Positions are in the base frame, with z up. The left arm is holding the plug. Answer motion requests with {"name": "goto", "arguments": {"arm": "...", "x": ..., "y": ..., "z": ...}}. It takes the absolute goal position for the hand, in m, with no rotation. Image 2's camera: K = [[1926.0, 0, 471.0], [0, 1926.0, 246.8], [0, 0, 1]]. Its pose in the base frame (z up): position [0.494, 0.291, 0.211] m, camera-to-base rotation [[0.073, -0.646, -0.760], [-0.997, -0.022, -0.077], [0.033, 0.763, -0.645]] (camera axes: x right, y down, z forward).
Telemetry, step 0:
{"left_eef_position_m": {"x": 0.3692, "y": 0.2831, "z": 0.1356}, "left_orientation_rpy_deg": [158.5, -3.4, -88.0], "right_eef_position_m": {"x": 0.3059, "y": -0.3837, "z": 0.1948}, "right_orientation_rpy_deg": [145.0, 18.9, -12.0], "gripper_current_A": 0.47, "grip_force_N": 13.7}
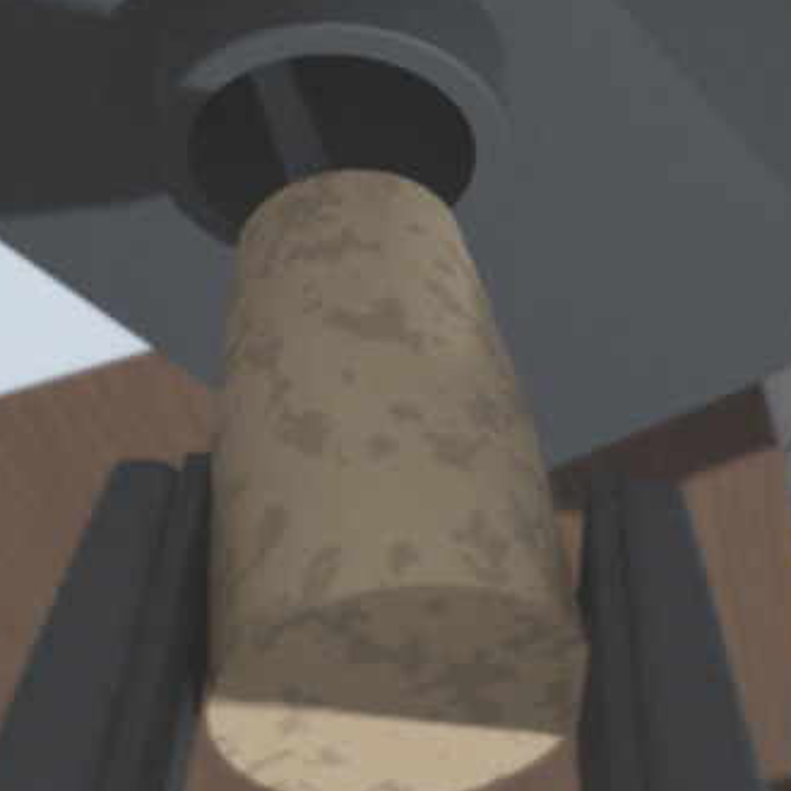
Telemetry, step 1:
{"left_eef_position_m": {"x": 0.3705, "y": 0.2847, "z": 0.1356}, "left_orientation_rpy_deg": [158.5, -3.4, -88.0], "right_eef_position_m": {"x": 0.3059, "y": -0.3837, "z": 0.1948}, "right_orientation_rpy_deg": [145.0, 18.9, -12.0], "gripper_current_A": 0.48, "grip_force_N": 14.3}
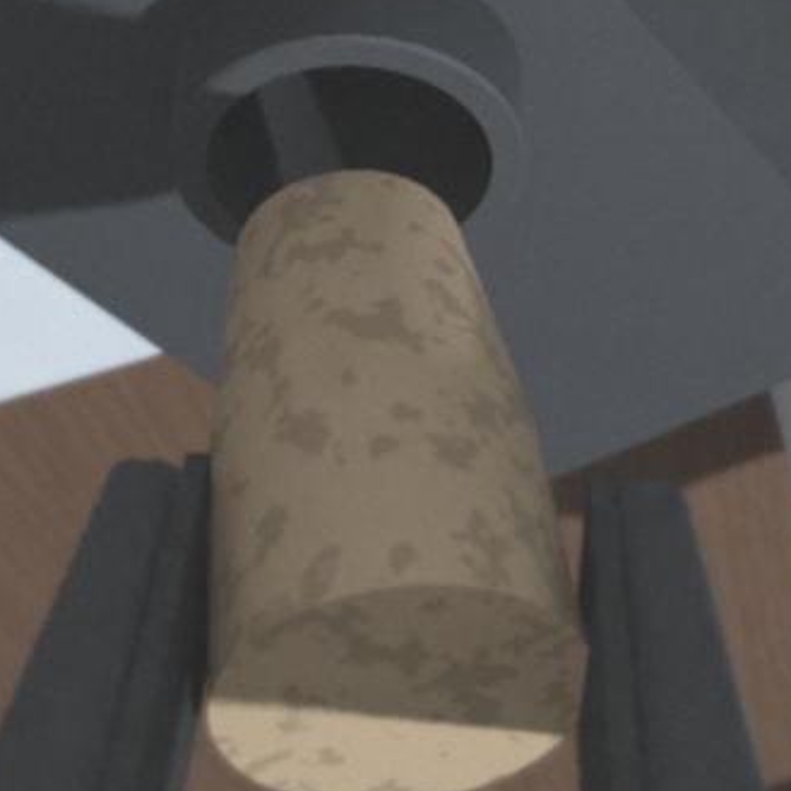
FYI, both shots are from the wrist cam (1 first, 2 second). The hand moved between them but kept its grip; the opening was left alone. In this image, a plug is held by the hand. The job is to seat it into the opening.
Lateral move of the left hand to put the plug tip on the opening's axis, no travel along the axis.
{"name": "goto", "arguments": {"arm": "left", "x": 0.3704, "y": 0.2847, "z": 0.1356}}
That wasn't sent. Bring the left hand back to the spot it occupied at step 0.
{"name": "goto", "arguments": {"arm": "left", "x": 0.3692, "y": 0.2831, "z": 0.1356}}
